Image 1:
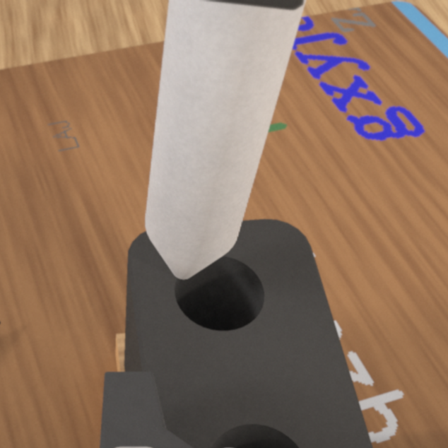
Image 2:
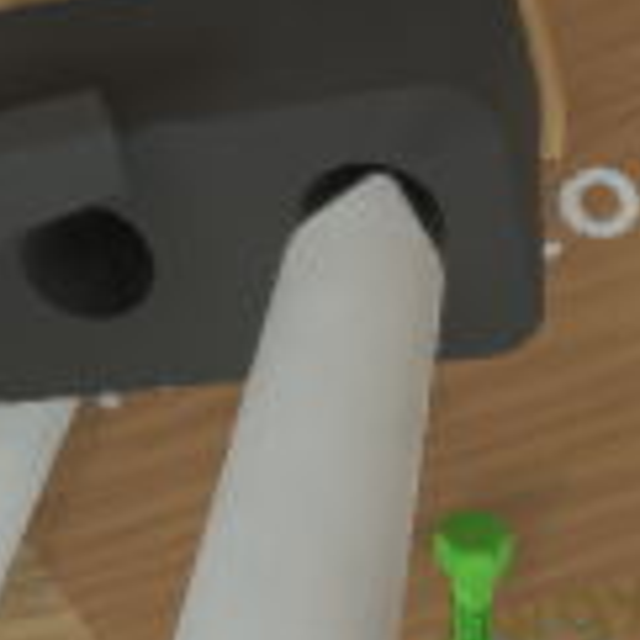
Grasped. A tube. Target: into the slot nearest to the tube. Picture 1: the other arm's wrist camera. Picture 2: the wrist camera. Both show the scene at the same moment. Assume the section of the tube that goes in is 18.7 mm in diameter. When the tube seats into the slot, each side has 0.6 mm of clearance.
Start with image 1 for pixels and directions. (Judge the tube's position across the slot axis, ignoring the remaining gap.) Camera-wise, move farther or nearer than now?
Nearer

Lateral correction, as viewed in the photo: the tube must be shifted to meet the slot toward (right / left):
Right

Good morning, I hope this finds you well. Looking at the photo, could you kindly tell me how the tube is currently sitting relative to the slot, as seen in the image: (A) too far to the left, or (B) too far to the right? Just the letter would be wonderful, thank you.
A

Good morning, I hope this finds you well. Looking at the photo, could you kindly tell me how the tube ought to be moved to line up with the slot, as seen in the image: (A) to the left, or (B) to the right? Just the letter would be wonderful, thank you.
B

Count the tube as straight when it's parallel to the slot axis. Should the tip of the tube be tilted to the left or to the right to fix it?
The tip should be tilted to the right.
